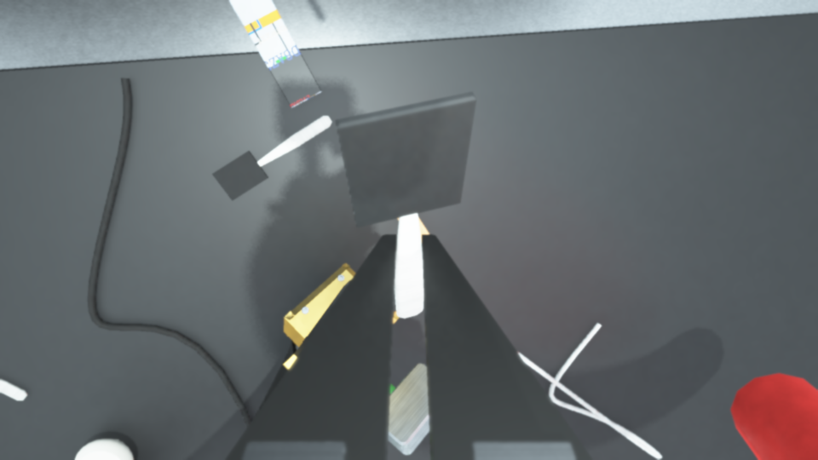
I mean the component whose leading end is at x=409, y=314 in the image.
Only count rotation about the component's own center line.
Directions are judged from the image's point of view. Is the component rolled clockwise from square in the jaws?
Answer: No
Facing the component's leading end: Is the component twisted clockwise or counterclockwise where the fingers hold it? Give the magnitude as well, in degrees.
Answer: 16 degrees clockwise
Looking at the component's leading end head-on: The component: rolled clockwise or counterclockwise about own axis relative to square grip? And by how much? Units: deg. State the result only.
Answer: 16 degrees clockwise
